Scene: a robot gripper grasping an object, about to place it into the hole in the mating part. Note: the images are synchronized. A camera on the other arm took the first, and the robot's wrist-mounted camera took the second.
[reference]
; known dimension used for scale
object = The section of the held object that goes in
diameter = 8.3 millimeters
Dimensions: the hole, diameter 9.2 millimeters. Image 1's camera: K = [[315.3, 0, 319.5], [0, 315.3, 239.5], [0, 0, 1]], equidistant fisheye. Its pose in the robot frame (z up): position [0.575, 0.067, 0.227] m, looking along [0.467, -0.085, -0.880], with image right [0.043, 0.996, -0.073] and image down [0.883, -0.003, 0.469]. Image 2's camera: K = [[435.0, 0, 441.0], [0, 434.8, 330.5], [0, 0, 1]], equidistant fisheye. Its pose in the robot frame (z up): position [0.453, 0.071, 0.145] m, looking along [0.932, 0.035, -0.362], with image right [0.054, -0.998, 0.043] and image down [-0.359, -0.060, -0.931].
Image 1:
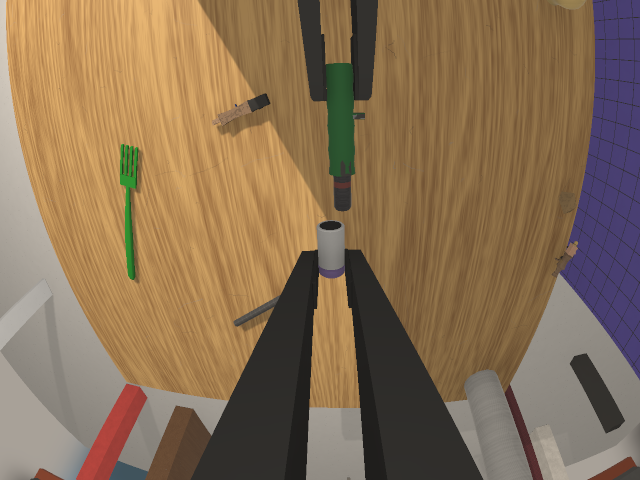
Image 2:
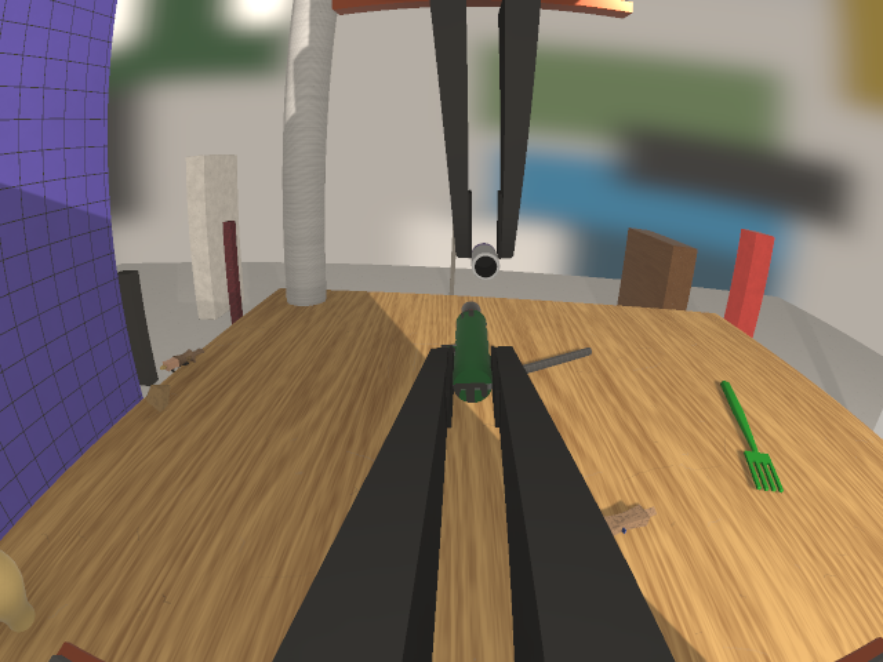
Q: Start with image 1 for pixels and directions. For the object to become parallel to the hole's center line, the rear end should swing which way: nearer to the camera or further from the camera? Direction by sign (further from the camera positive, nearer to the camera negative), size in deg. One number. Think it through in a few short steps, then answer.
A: If it were straight, the object would be seen about 69° from end-on
It's seen about 69° from end-on
Its rear end leans 69 - 69 = 0°
Final answer: 0

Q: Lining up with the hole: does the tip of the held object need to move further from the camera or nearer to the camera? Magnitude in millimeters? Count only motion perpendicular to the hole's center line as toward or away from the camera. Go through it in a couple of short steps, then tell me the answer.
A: Image 1: leading end at [342, 208], hole at [330, 225]
Image 2: leading end at [470, 309], hole at [485, 266]
Let g be the gap along the axis, d the offset away from image 1's camera, and s the offset to the right in image 1
s ≈ 5.7 mm
In image 1 it looks 7.9 mm out along the axis: 0.91 g + 0.41 d - 0.01 s = 7.9
In image 2 it looks 17.0 mm out along the axis: 0.24 g + 0.95 d - 0.2 s = 17.0
Solving: g = 0.2 mm, d = 19.1 mm
Final answer: nearer, 19.1 mm
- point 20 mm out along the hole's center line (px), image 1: [329, 180]
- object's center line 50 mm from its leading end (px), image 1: [340, 103]
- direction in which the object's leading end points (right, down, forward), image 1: [0.04, 0.89, 0.45]
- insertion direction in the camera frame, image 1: [0.04, 0.89, 0.45]
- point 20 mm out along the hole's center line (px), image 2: [488, 279]
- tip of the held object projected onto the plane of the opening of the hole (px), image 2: [470, 309]
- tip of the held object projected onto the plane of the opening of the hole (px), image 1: [342, 208]
